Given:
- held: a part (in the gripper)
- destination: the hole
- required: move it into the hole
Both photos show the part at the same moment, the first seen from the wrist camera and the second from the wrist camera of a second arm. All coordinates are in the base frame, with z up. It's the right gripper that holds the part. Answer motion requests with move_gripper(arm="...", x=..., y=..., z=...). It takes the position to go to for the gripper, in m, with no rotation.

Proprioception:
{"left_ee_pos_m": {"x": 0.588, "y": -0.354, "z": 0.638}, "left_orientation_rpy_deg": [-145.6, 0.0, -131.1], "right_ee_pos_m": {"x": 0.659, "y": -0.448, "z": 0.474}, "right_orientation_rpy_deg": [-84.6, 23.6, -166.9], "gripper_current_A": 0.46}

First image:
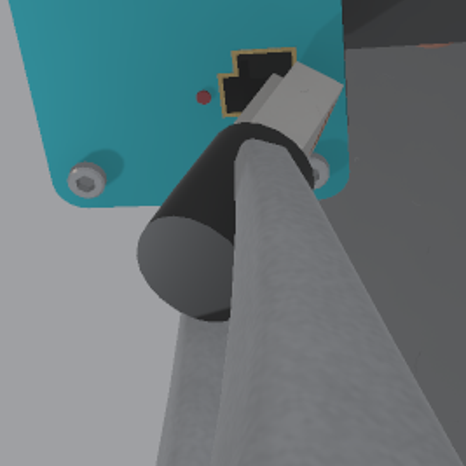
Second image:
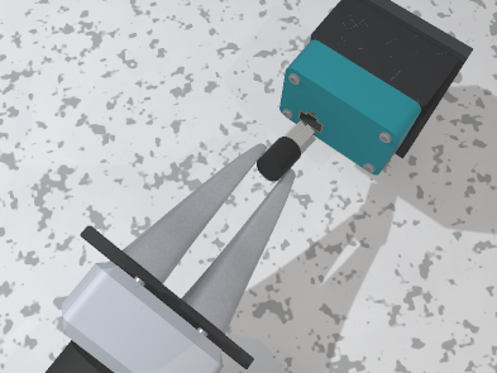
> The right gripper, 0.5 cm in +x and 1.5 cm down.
move_gripper(arm="right", x=0.664, y=-0.448, z=0.459)
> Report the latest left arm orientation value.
[-145.6, 0.0, -131.1]
